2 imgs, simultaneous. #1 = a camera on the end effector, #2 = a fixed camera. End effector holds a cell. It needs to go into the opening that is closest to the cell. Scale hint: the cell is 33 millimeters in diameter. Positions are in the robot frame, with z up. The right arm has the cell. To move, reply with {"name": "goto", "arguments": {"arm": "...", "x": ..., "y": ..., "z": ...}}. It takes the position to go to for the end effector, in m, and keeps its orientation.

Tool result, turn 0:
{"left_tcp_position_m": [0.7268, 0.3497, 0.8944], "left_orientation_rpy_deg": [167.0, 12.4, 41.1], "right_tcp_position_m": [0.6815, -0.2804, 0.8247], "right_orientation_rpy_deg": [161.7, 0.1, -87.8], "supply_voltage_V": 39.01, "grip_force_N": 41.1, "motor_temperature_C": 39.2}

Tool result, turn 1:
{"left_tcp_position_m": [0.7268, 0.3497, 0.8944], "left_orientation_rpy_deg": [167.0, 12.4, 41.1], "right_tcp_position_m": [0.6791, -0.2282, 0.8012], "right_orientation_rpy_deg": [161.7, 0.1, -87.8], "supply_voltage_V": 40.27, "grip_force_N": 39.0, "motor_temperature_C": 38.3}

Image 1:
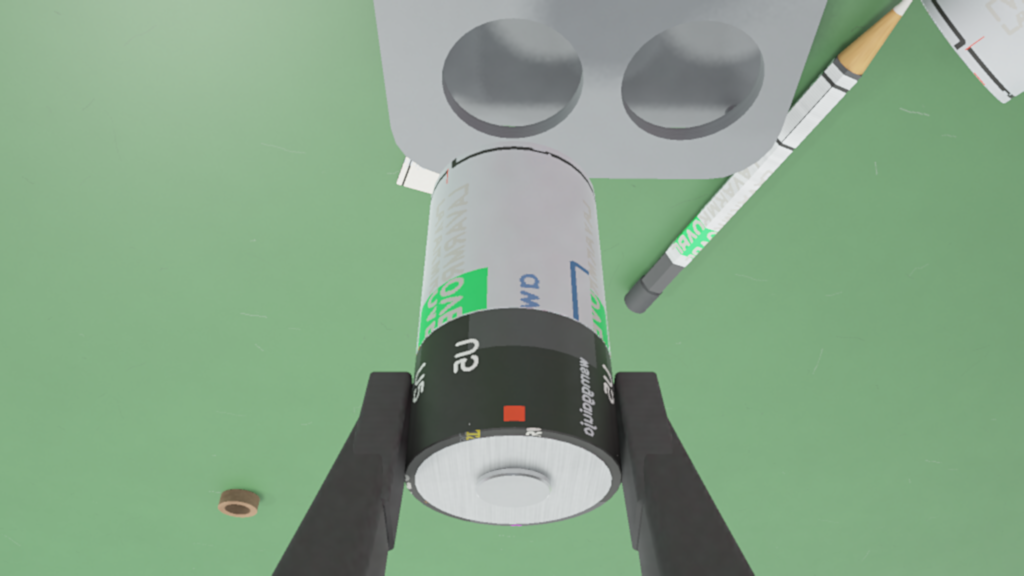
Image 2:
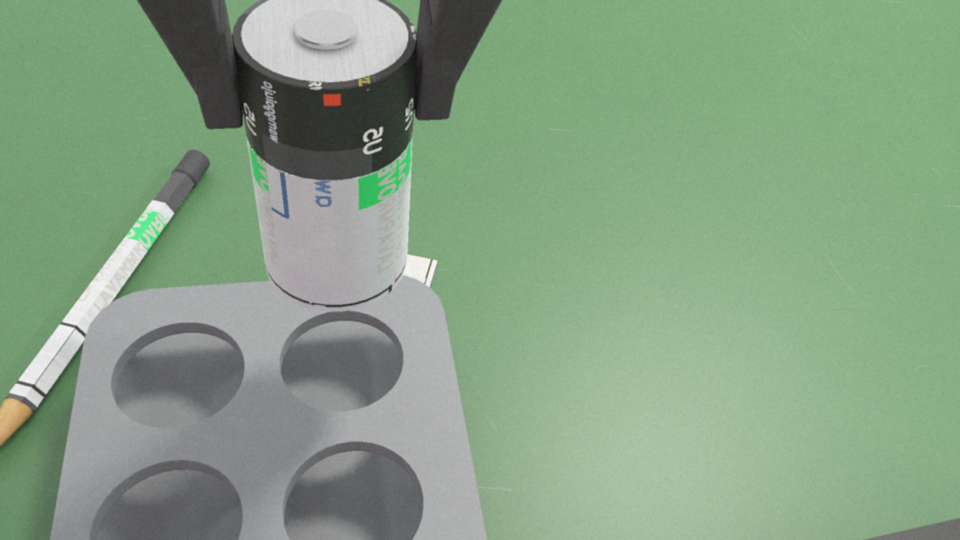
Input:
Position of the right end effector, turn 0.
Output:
[0.6815, -0.2804, 0.8247]

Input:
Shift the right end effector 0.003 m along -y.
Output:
{"name": "goto", "arguments": {"arm": "right", "x": 0.6791, "y": -0.2312, "z": 0.8012}}
